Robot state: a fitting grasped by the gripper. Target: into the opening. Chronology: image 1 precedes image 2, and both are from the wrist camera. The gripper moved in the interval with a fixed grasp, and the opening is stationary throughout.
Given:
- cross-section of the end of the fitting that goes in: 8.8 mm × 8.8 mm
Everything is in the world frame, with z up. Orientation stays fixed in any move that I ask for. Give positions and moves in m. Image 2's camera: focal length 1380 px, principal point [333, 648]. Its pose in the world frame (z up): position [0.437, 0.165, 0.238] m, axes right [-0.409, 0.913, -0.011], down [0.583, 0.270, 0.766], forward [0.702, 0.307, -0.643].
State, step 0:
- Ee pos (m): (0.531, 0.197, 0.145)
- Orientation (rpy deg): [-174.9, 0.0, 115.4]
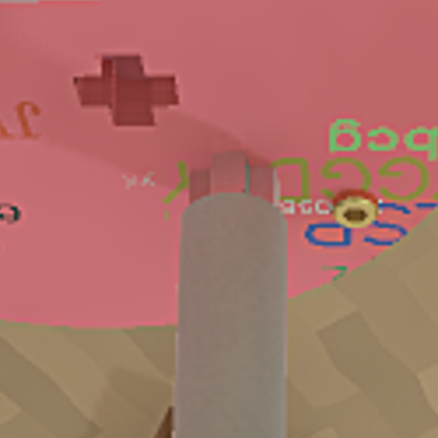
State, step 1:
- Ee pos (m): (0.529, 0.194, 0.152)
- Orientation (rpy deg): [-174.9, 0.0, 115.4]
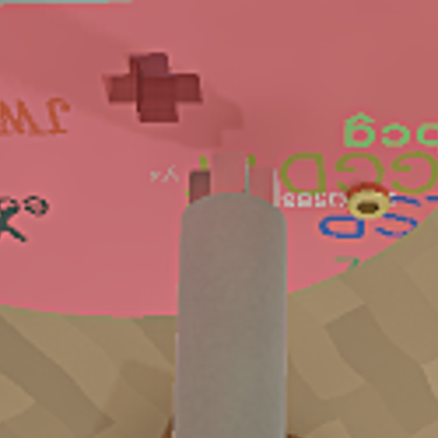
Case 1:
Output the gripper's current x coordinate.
0.529
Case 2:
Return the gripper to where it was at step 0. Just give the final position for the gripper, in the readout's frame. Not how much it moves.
(0.531, 0.197, 0.145)
